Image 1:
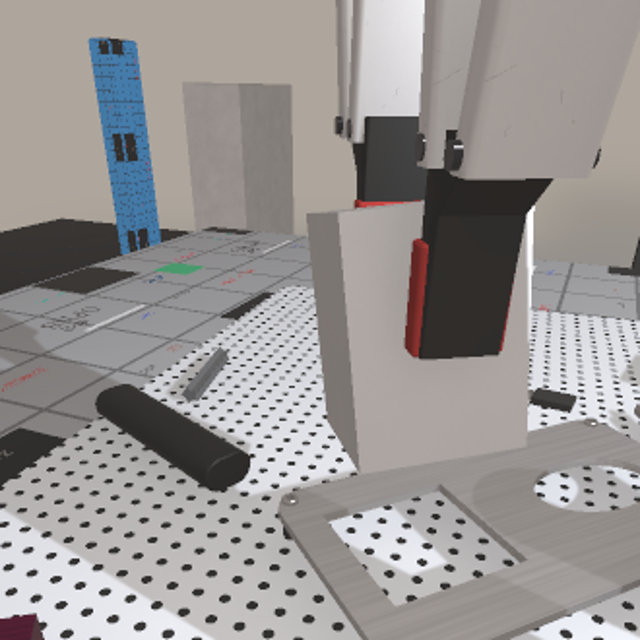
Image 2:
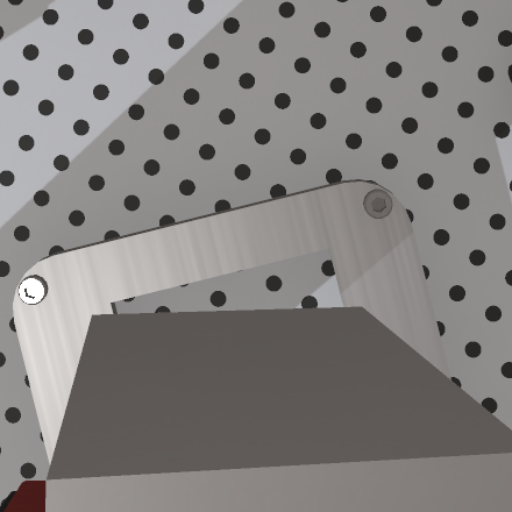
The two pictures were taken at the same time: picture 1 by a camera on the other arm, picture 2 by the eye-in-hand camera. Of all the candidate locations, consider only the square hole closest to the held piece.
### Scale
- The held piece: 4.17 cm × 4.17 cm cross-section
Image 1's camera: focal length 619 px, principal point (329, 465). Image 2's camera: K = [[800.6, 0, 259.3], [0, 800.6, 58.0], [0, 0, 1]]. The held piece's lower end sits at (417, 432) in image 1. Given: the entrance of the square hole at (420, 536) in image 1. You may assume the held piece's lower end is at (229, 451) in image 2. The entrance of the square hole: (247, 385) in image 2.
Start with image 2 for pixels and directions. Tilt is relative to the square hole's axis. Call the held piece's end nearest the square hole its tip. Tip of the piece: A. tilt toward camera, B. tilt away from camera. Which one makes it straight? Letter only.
A

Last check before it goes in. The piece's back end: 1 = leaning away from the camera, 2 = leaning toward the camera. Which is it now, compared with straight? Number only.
2

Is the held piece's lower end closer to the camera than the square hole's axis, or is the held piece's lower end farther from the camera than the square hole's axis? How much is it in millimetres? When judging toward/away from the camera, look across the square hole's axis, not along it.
closer, 5 mm

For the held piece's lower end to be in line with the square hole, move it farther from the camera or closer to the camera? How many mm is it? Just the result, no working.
farther, 5 mm

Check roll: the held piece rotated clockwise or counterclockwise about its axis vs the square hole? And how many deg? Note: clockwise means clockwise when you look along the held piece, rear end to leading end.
clockwise, 15°

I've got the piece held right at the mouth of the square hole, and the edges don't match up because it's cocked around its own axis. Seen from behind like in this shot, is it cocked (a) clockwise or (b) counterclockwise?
a

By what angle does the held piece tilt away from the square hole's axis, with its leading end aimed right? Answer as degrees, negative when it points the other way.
-9

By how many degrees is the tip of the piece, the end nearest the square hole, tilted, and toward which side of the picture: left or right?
9° to the left

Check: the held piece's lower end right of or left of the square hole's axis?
left

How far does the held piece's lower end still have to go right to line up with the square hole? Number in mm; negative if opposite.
+2
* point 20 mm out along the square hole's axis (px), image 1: (427, 481)
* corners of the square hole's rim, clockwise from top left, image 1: (322, 515), (439, 483), (528, 560), (395, 606)
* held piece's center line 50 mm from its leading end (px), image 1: (408, 235)
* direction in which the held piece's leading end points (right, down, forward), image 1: [0.10, 0.92, 0.39]
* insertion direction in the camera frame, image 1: [-0.01, 0.85, 0.52]
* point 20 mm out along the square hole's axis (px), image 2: (242, 432)
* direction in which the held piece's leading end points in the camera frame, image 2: [-0.14, 0.08, 0.99]
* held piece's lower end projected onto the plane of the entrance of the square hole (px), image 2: (240, 360)
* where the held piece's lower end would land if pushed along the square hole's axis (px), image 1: (406, 541)

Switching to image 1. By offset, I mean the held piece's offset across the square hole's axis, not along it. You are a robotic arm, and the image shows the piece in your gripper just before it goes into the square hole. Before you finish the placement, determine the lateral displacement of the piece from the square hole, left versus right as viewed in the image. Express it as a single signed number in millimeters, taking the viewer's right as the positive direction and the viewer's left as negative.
-4 mm

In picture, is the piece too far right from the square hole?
No
